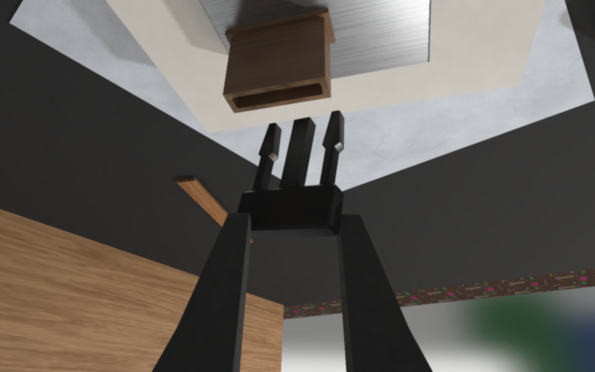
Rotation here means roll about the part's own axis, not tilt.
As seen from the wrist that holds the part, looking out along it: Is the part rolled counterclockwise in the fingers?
Yes
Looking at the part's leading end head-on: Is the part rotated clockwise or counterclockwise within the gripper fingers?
Clockwise
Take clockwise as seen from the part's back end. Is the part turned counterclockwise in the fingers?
Yes
